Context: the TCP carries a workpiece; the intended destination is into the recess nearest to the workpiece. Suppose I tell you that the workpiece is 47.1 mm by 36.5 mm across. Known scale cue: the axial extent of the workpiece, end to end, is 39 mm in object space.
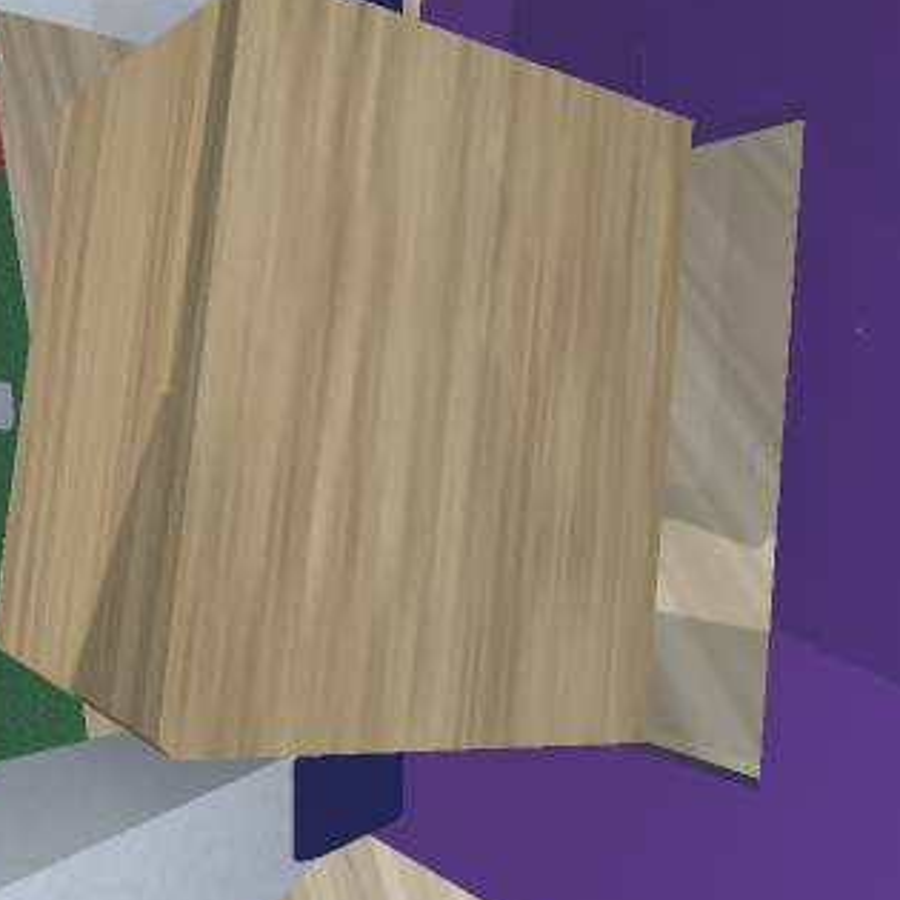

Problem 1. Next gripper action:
It's lined up and straight, so push it straight in.
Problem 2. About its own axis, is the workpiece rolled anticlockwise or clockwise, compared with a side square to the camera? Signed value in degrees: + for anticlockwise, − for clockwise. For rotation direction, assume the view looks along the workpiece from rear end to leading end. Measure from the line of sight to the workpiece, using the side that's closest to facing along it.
5
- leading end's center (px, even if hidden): [516, 423]
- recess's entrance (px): [587, 432]
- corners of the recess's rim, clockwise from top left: [471, 191], [805, 100], [758, 790], [426, 677]
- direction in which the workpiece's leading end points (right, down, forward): [0.85, 0.13, 0.51]
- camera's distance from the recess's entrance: 11.0 cm
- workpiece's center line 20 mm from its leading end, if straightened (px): [324, 395]
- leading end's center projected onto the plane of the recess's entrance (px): [588, 434]
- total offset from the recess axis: 0.2 mm
